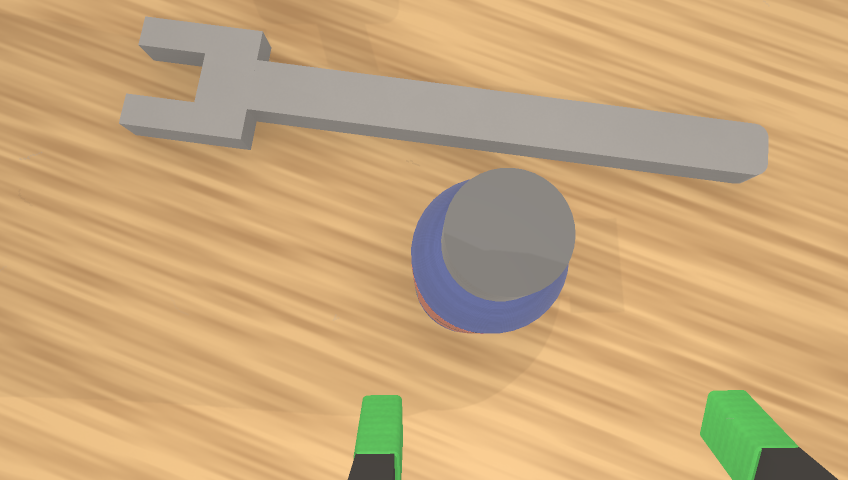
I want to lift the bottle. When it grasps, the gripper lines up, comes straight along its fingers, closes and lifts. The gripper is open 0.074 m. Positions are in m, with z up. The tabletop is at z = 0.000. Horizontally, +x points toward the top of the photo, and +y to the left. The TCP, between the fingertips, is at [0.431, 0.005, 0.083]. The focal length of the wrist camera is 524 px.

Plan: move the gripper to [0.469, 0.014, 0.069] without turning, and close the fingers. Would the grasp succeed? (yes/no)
yes
